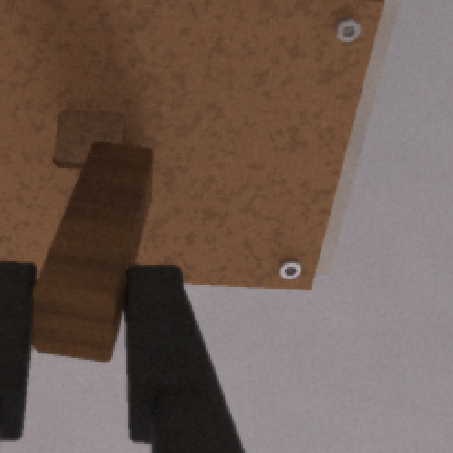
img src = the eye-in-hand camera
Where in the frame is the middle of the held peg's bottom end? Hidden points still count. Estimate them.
(121,172)
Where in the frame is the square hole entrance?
(89,140)
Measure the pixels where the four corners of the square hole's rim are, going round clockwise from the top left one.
(59,107), (128,113), (119,171), (52,167)
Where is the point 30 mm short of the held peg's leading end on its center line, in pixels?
(85,286)
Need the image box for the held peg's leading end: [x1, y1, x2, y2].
[89, 140, 154, 204]
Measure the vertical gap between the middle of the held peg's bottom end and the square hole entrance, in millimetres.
2.6 mm
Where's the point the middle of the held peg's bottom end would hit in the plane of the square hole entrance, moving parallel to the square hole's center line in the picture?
(120,163)
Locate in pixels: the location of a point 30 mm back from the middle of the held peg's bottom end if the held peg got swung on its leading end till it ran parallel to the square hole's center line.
(138,296)
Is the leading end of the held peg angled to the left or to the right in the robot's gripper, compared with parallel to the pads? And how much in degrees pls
right, 10.7°
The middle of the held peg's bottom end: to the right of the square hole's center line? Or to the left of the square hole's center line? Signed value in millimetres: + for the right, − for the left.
+4.7
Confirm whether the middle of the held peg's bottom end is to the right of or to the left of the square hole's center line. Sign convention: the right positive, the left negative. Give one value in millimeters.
+4.7
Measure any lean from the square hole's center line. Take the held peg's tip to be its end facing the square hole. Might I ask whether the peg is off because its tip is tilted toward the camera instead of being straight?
No
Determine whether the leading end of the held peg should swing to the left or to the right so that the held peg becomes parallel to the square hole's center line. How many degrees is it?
left, 13.7°
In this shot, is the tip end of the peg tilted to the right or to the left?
It's tilted to the right.
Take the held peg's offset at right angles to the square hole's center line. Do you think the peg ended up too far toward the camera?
No
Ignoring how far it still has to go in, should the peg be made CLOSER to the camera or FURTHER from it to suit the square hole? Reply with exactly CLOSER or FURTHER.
CLOSER
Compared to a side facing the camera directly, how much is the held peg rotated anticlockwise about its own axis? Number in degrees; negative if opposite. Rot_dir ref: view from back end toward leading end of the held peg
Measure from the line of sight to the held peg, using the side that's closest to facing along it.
+13.0
